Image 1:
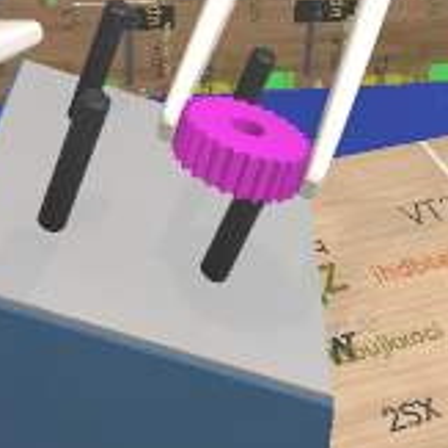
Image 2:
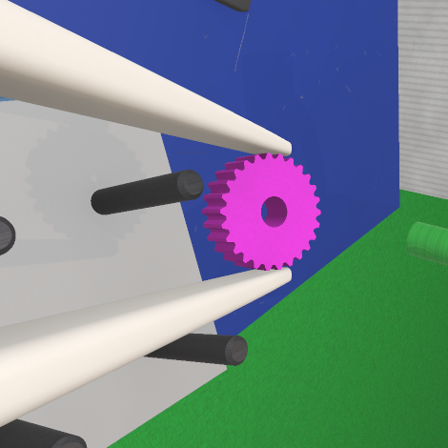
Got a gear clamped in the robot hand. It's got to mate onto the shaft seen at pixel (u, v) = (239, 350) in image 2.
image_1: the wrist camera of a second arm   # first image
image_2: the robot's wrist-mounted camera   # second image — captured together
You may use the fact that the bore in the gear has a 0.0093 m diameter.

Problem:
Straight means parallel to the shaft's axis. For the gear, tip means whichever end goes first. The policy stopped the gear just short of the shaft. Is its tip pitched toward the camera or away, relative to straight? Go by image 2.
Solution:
Its tip is pitched away from the camera.
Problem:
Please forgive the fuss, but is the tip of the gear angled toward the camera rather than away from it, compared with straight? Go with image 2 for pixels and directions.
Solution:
No
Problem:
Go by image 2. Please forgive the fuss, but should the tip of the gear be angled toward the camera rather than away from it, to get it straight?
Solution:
Yes
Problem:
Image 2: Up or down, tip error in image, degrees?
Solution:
Up 6°
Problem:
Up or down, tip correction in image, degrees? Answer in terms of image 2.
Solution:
Down 6°
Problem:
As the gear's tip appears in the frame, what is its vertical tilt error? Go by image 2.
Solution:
Tip tilted up
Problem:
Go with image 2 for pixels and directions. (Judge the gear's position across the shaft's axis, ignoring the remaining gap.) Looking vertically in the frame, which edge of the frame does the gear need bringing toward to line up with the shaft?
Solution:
The bottom edge
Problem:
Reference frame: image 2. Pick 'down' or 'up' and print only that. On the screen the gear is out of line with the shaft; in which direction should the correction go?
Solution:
down
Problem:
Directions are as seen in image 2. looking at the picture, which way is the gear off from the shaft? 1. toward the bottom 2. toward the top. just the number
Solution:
2
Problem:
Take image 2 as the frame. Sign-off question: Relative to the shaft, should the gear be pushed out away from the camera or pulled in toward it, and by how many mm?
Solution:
In toward the camera, 2.7 mm
